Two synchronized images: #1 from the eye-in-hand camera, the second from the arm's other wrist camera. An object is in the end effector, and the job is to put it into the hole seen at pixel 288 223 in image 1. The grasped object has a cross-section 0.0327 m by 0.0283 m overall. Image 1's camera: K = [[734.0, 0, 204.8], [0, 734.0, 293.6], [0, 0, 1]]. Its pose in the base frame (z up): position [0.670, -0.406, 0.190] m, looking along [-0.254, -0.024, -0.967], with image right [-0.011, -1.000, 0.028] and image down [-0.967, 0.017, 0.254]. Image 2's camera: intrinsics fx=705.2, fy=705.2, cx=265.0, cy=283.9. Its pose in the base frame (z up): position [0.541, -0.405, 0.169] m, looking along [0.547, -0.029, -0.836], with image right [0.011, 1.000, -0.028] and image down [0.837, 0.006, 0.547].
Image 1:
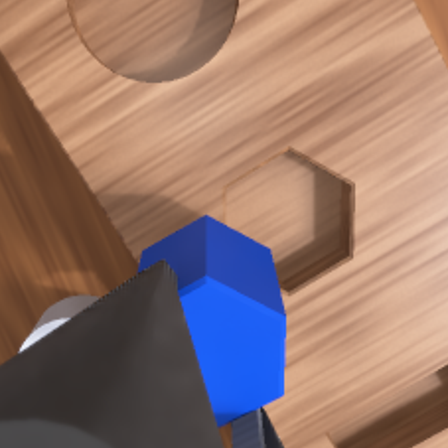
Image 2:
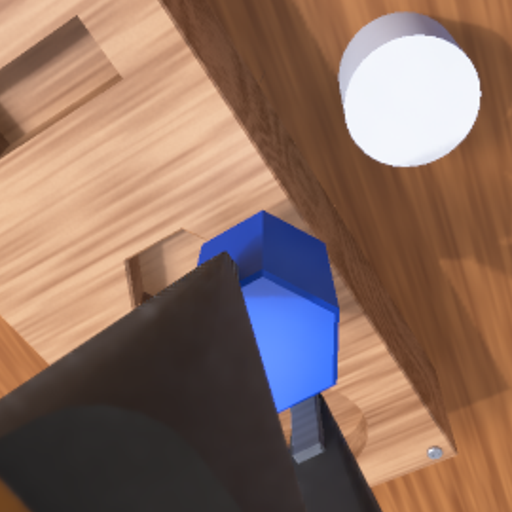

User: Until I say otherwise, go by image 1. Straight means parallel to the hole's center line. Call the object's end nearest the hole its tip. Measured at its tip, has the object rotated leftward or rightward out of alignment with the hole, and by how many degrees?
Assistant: Rightward, 2°

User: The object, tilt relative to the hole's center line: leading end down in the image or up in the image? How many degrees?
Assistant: 9 degrees up

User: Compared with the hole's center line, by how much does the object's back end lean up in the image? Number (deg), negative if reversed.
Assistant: -9

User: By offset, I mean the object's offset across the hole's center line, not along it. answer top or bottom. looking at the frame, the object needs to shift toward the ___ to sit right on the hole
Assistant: top

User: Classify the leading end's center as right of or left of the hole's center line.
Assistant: left

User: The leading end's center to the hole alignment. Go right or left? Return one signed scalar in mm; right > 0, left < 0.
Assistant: 20
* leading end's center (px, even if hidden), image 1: (206, 282)
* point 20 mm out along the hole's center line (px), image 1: (301, 238)
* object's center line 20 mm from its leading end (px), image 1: (207, 321)
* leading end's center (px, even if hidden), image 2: (263, 274)
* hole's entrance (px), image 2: (188, 289)
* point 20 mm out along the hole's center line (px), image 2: (178, 336)
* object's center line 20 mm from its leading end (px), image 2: (263, 312)
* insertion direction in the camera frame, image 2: [0.03, -0.55, 0.84]
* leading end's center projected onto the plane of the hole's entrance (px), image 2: (265, 251)
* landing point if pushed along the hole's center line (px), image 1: (205, 271)

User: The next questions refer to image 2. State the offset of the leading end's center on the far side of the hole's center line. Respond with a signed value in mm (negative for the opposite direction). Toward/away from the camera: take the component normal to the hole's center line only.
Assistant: -14

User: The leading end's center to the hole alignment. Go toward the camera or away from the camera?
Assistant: away
